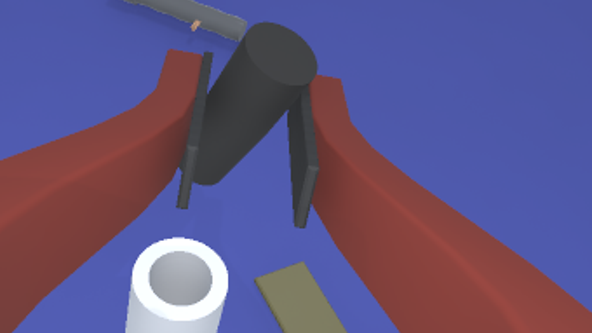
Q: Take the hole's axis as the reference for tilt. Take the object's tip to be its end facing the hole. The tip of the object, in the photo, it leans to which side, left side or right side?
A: left
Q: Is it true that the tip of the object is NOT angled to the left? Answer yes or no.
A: no
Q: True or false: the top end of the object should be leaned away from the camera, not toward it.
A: True
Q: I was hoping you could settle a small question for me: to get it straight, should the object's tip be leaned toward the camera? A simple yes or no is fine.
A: Yes
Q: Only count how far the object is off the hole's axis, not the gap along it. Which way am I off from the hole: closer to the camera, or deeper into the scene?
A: Deeper into the scene.
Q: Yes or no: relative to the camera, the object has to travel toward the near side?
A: Yes
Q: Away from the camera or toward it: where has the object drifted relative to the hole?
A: Away from it
